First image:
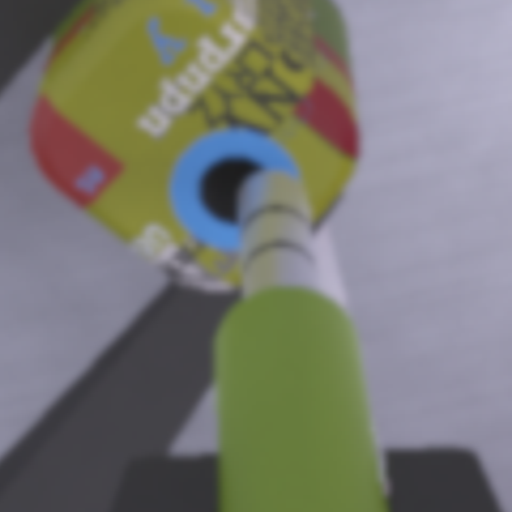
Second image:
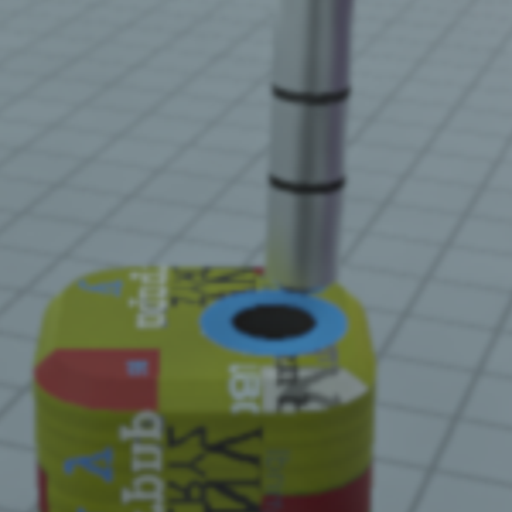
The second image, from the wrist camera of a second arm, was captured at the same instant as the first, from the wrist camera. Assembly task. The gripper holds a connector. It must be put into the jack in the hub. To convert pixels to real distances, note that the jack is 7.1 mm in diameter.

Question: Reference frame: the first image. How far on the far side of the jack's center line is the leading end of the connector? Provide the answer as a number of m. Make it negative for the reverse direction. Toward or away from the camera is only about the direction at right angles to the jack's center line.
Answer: 0.000
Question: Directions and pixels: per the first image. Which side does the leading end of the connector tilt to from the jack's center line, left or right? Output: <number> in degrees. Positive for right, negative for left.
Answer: -2.0
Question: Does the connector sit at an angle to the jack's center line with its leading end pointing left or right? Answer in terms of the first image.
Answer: Left
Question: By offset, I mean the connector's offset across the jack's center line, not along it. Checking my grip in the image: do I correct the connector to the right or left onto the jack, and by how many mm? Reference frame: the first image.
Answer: Left, 3 mm
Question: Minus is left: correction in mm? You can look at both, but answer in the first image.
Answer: -3 mm
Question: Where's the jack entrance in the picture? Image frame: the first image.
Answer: x=235, y=190
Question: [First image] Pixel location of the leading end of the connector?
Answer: x=272, y=198
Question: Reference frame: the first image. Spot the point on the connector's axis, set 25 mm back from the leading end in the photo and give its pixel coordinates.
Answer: x=284, y=322
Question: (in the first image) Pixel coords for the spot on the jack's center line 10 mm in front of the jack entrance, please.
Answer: x=234, y=235
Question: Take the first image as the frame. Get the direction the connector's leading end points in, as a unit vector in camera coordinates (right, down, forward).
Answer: [-0.02, -0.29, 0.96]
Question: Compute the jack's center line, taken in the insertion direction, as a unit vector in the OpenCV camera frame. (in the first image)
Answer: [0.01, -0.29, 0.96]
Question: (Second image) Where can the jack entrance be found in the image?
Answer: x=273, y=322
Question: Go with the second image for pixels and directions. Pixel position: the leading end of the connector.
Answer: x=301, y=283
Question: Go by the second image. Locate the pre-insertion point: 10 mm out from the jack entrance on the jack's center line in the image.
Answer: x=275, y=209
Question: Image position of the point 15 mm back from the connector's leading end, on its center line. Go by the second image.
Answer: x=309, y=111
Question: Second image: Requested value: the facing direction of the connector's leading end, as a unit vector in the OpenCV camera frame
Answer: [-0.03, 0.95, 0.32]
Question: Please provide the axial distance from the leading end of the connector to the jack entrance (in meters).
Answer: 0.002
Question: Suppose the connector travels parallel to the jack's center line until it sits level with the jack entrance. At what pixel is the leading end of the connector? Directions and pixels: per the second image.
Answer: x=301, y=309
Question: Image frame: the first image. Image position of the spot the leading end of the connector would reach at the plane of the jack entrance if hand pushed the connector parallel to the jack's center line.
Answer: x=272, y=187
